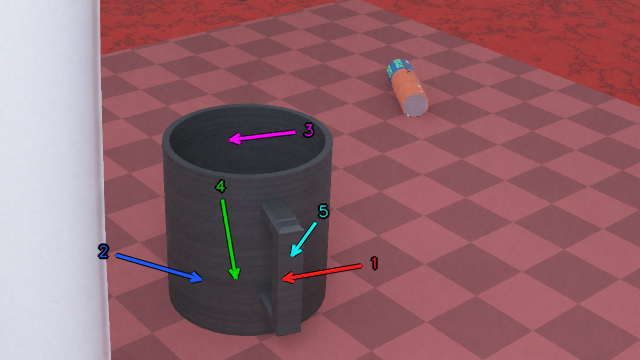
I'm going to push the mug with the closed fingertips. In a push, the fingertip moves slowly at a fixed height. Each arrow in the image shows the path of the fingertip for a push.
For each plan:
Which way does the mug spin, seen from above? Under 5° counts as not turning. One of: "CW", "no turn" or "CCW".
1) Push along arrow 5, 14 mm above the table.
CW
